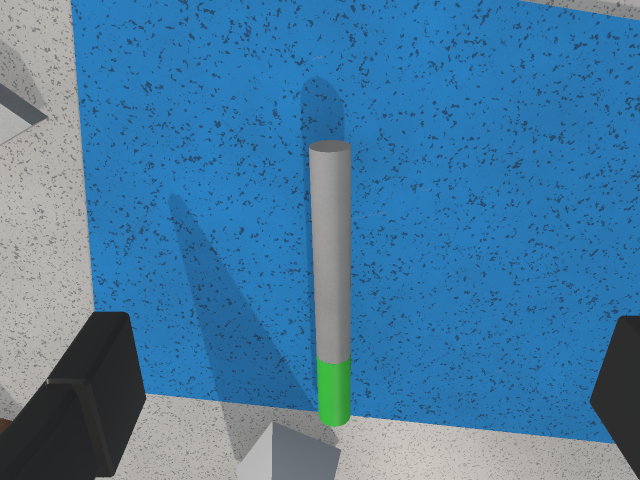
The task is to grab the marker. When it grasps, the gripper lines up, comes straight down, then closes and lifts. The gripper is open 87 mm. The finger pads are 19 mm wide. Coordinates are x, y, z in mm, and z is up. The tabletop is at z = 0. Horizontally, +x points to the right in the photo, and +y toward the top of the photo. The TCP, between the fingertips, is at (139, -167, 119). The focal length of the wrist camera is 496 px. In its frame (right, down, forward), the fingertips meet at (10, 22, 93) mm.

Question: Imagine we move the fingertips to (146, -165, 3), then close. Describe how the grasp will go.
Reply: It's held firmly, and lifts cleanly.

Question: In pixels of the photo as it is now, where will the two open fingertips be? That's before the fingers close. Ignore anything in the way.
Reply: (252, 158) and (472, 160)

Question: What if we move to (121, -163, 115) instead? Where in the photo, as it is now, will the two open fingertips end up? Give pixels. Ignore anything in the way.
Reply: (50, 327) and (503, 330)

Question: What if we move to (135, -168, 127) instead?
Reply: (103, 394) and (600, 398)

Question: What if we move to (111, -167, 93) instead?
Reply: (58, 282) and (428, 285)
